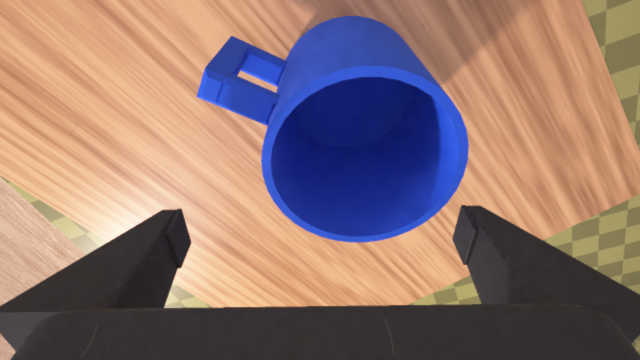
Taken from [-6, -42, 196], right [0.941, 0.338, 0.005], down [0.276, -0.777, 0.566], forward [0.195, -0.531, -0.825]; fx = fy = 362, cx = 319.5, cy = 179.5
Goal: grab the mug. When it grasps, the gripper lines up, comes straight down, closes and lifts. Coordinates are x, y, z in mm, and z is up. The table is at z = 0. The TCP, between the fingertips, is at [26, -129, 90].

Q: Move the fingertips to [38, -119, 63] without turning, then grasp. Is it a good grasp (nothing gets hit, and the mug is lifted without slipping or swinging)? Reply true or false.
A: true

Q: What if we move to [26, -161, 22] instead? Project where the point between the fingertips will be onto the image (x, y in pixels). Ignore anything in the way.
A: [302, 185]

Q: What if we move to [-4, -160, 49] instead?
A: [244, 197]
